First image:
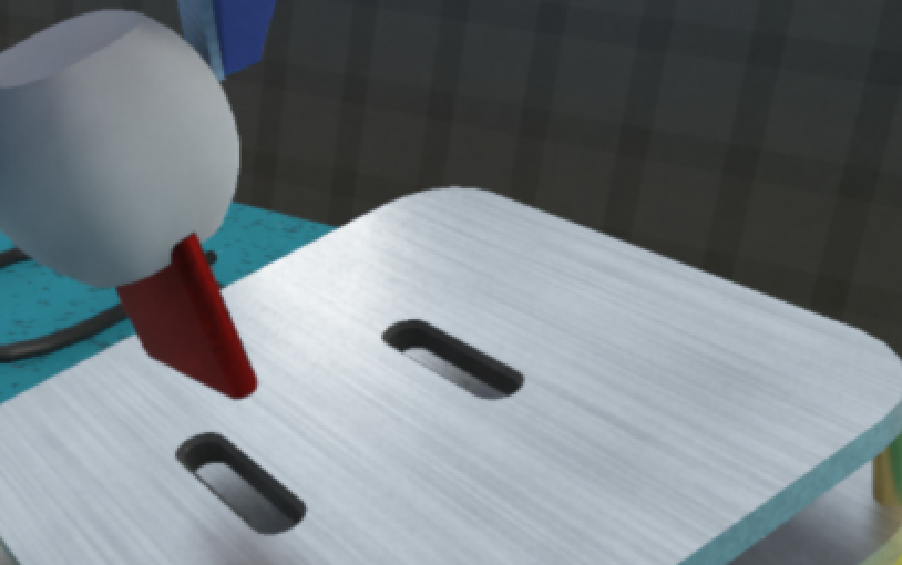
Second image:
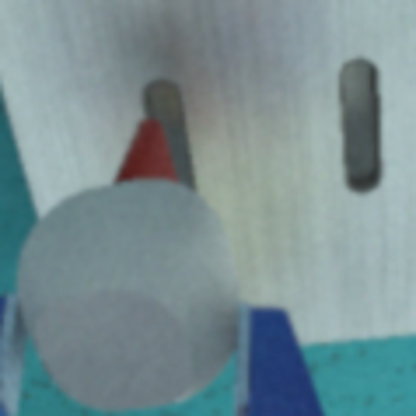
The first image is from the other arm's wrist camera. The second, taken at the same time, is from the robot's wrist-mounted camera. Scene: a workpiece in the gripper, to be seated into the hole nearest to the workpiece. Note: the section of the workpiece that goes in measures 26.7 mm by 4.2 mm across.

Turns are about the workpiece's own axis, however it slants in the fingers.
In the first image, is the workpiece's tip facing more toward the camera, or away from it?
Away
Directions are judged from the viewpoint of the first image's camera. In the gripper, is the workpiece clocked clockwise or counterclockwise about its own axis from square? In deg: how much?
Counterclockwise, 14 deg
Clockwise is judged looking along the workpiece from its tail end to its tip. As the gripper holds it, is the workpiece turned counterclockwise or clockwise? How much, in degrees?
Counterclockwise, 14 deg
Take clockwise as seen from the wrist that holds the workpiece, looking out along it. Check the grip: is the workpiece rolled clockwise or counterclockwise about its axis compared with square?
Counterclockwise
